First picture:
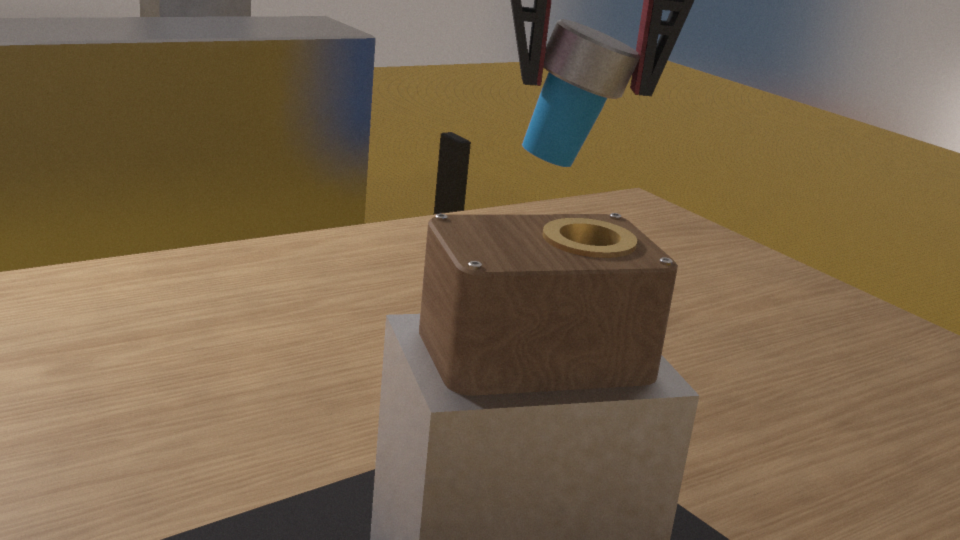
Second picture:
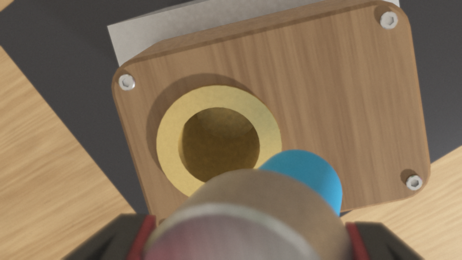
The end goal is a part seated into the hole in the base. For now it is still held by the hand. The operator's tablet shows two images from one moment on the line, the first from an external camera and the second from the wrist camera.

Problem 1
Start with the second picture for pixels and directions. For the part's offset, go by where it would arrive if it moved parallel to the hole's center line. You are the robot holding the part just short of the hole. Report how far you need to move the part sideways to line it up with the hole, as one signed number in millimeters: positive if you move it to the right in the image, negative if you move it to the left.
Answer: -19.3 mm
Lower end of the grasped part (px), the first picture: x=546, y=154
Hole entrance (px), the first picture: x=590, y=234
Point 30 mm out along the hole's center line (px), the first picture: x=602, y=154
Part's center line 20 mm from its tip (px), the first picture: x=570, y=102
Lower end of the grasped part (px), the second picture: x=298, y=190
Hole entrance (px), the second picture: x=218, y=147
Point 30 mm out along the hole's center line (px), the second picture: x=208, y=191
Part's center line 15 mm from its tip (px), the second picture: x=281, y=219
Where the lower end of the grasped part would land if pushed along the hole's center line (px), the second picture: x=290, y=149
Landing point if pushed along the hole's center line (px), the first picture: x=537, y=230
